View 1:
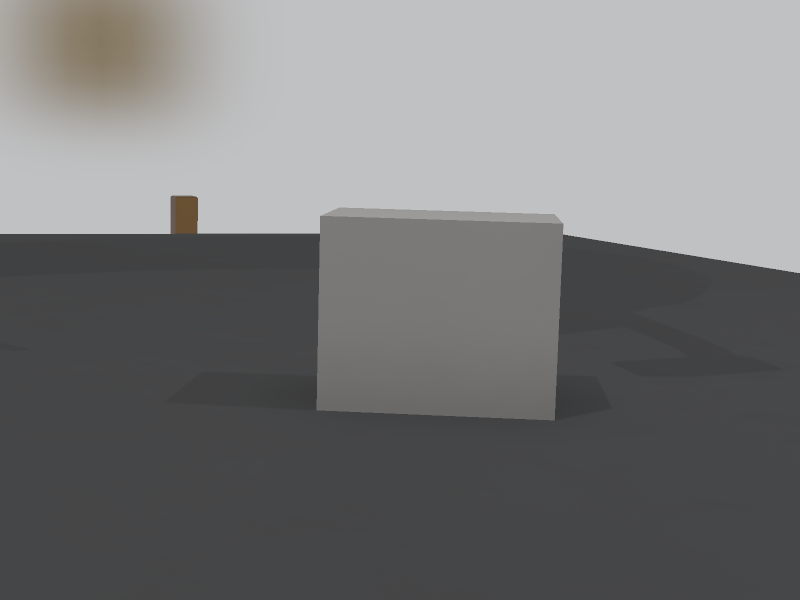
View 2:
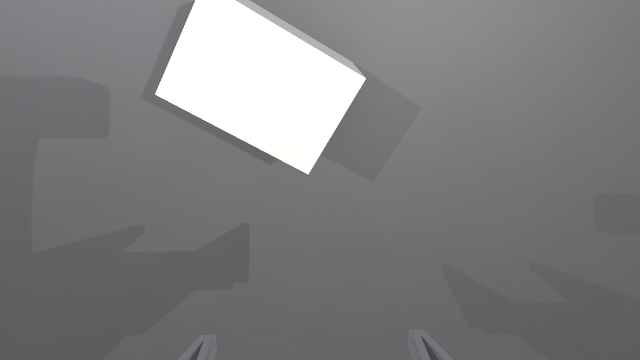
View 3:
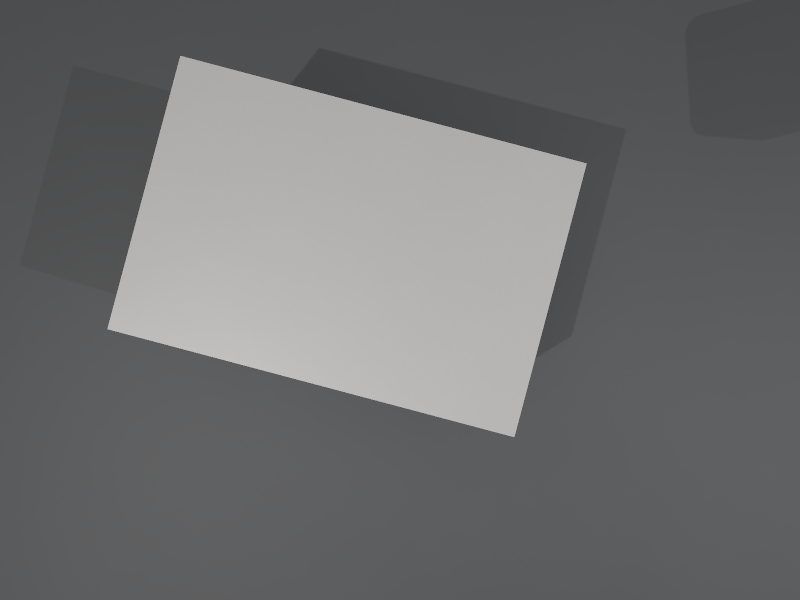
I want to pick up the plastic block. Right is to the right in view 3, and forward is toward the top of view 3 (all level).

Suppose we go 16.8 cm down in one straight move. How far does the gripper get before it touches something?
All the way
